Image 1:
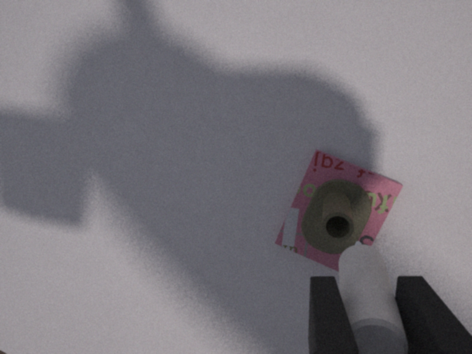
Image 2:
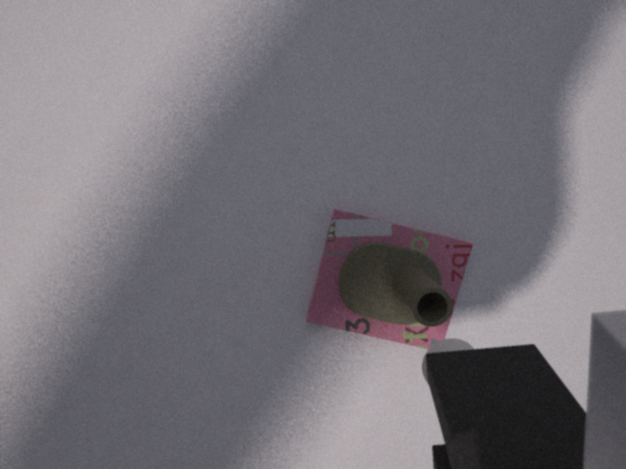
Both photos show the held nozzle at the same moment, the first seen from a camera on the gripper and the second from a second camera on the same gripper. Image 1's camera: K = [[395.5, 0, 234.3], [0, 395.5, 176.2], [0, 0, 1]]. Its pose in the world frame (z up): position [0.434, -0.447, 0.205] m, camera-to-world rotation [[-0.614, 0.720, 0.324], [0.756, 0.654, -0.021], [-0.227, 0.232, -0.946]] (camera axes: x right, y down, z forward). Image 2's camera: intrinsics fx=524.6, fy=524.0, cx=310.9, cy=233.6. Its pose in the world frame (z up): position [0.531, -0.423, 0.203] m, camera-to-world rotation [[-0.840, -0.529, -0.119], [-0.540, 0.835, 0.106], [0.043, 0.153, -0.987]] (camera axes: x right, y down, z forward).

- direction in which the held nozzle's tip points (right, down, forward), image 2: [-0.02, -0.15, 0.99]
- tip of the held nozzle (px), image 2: [433, 341]
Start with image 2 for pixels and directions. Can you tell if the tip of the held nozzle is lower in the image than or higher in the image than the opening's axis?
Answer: lower
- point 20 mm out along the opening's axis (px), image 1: [338, 248]
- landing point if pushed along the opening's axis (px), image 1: [356, 234]
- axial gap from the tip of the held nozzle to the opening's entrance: 8.0 mm
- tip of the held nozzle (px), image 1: [358, 243]
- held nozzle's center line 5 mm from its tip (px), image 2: [437, 347]
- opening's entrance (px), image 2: [432, 307]
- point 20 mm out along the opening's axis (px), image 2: [453, 330]
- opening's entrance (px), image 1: [337, 227]
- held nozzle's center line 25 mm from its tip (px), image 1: [363, 277]
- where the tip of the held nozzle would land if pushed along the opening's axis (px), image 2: [425, 331]
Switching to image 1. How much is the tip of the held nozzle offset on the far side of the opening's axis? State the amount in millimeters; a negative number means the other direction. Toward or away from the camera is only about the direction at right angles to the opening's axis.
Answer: 3.7
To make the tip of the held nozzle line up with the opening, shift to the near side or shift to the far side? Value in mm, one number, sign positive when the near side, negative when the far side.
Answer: 3.7
